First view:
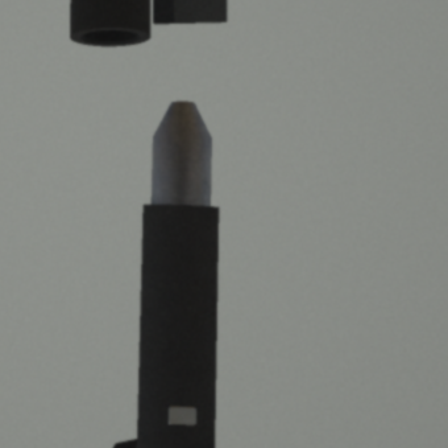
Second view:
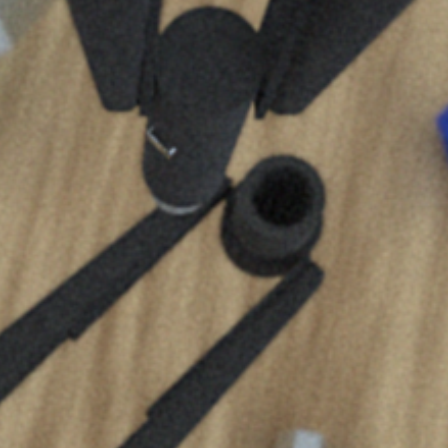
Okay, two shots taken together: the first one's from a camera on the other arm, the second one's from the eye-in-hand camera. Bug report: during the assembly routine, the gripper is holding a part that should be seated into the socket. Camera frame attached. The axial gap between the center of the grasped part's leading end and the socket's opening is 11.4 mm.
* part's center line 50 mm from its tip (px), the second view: (205, 74)
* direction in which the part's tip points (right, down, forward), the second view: [0.03, 0.07, 1.00]
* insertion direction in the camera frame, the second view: [0.07, 0.07, 1.00]

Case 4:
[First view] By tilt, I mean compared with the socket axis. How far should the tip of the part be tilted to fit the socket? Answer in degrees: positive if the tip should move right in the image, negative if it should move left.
-2°

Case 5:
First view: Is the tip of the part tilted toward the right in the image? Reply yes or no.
yes
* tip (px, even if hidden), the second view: (177, 191)
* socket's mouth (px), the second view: (282, 196)
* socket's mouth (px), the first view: (110, 37)

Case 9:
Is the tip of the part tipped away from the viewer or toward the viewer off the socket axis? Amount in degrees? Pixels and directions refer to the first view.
toward, 1 degree
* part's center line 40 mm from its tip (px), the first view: (176, 416)

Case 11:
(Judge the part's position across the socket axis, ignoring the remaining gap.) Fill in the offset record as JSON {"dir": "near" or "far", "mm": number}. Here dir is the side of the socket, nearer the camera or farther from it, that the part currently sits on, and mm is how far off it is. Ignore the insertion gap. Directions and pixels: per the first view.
{"dir": "near", "mm": 10}

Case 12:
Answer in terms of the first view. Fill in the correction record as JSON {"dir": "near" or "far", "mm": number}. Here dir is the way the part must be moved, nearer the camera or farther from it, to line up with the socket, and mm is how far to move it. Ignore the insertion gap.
{"dir": "far", "mm": 10}
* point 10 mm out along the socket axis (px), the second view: (289, 180)
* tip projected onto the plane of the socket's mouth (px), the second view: (175, 209)
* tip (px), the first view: (182, 102)
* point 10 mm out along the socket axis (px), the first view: (110, 105)
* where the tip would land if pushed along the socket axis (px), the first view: (182, 18)

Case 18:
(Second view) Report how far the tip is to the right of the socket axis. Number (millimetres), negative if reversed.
-14
